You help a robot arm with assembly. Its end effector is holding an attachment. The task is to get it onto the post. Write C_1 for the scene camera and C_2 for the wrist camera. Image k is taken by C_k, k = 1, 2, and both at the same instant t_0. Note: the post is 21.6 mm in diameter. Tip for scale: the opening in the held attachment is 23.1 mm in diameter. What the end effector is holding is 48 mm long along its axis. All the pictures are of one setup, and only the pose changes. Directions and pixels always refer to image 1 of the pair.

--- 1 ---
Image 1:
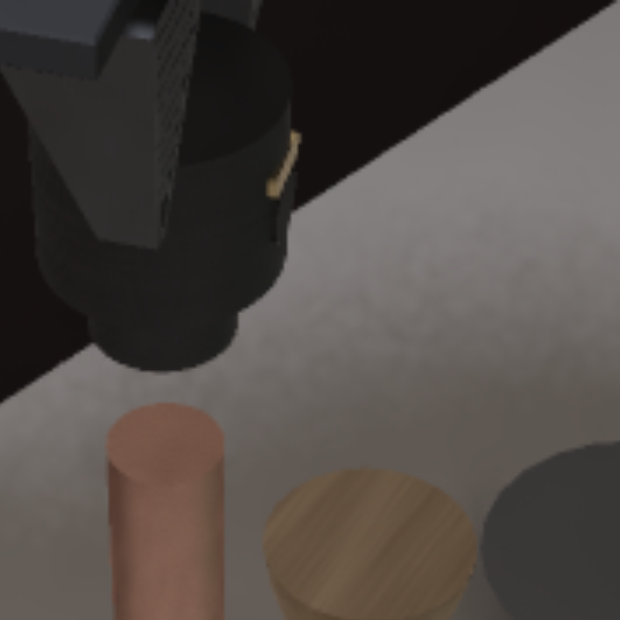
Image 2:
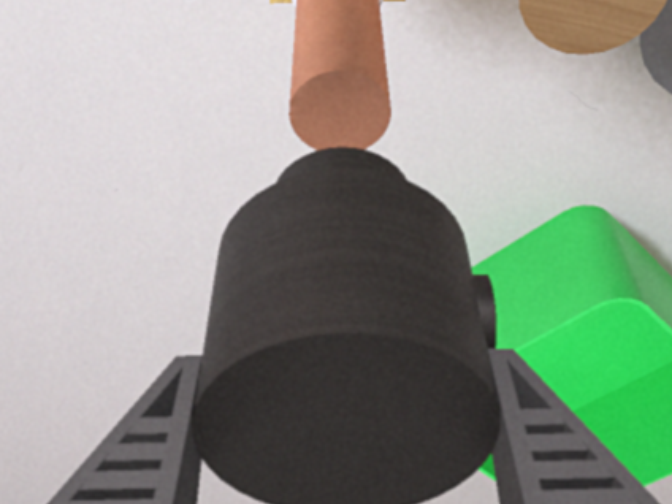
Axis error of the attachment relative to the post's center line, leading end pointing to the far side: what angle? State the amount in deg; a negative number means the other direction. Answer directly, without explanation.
0
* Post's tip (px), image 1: (165, 443)
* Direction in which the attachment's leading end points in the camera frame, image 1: [0.01, 0.61, 0.79]

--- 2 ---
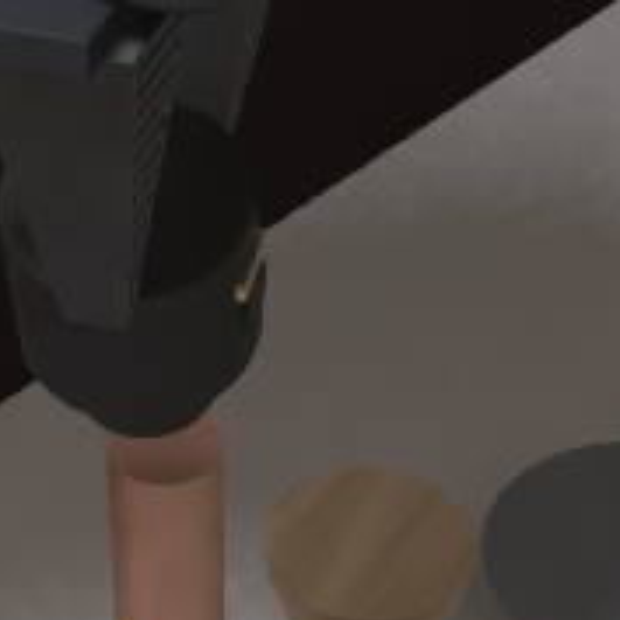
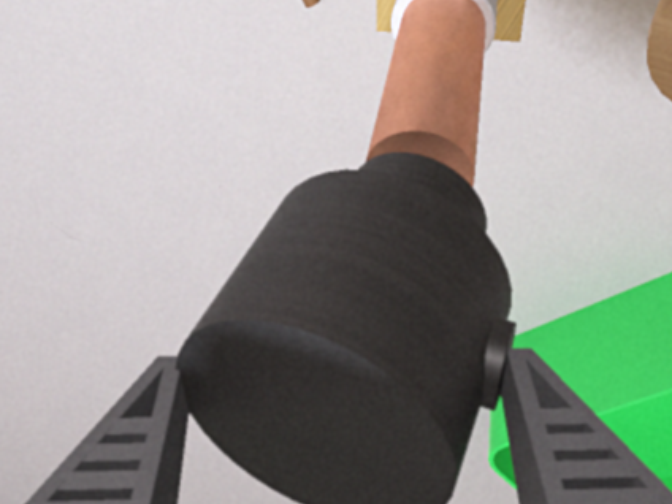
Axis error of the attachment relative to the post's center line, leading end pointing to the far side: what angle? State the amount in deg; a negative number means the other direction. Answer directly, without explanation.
+12
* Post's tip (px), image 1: (165, 443)
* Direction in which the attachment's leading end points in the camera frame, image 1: [0.07, 0.44, 0.90]

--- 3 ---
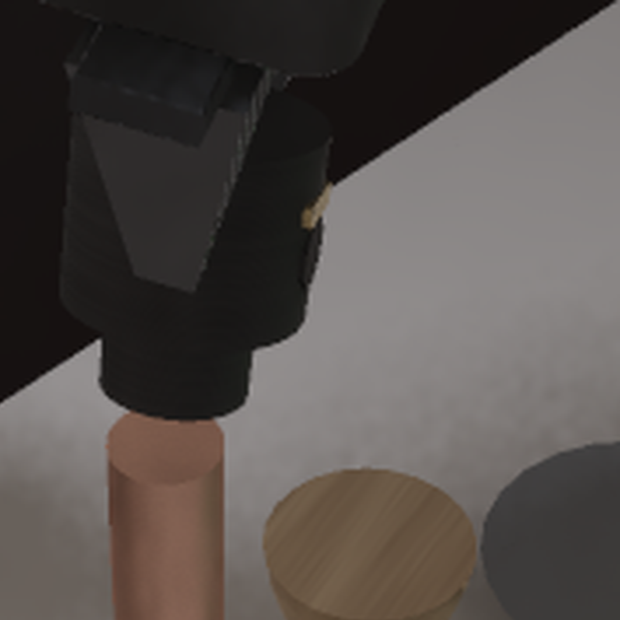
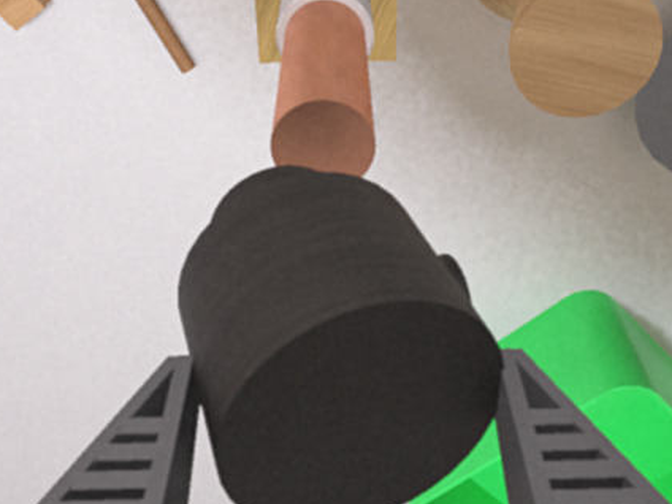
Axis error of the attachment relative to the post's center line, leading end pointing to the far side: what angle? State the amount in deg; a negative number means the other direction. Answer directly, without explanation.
-17
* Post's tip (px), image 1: (165, 443)
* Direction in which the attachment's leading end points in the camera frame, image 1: [-0.10, 0.81, 0.58]

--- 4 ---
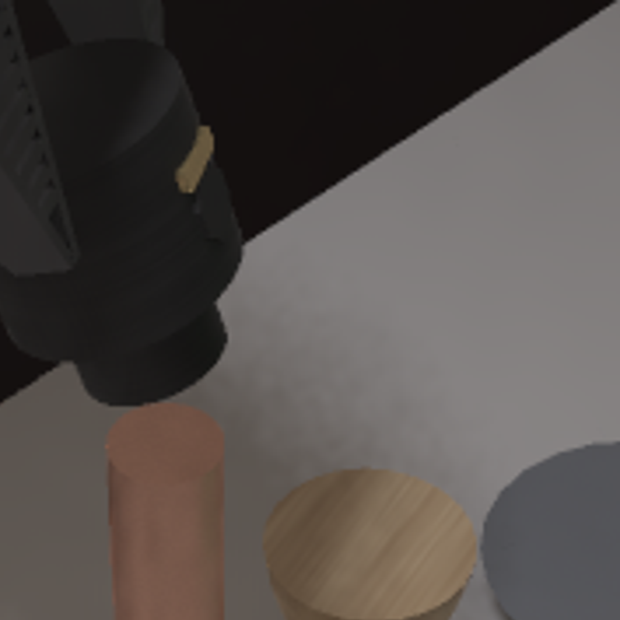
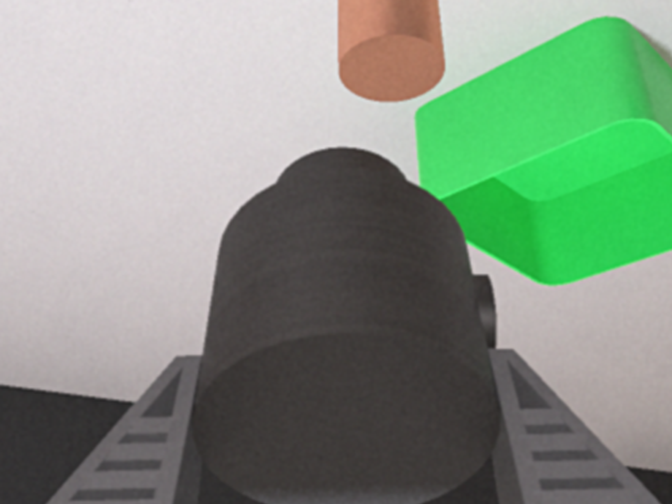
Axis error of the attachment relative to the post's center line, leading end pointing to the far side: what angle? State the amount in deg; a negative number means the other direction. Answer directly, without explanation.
-6
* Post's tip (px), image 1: (165, 443)
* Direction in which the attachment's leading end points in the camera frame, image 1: [0.33, 0.65, 0.68]
